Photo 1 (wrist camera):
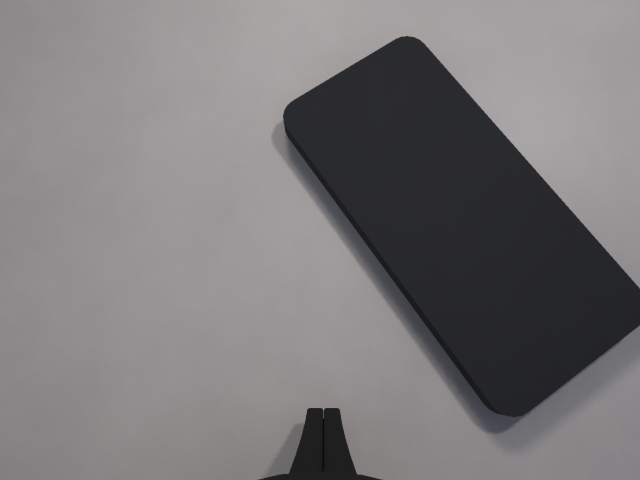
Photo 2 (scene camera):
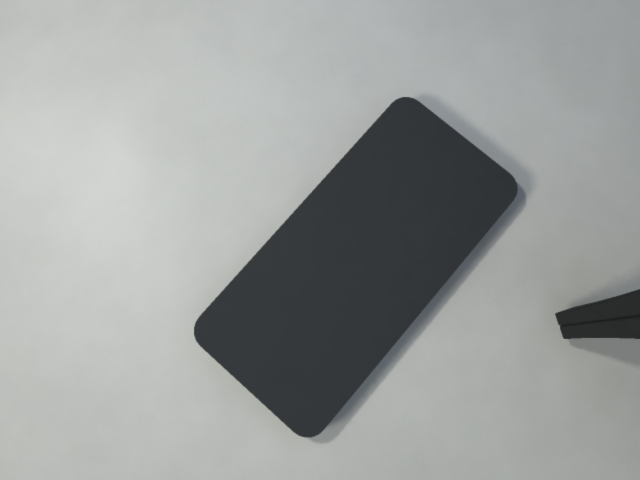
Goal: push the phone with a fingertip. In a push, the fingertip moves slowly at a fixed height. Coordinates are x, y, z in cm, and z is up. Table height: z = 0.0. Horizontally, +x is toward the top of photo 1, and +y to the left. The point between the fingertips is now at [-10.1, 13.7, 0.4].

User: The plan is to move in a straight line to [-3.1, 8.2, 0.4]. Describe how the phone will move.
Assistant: It slides, and turns counterclockwise by about 15° (seen from above).
